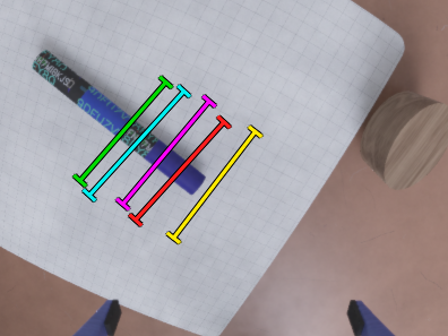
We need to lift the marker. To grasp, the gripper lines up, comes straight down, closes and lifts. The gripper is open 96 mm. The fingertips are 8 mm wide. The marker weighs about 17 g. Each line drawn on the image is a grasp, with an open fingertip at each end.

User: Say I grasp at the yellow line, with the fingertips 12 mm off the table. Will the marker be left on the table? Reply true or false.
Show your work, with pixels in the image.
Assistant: Open fingertips: [173, 237] and [255, 131]
Way in: clear.
Between the pads: nothing. They close 3 mm to the side of it.
Answer: true
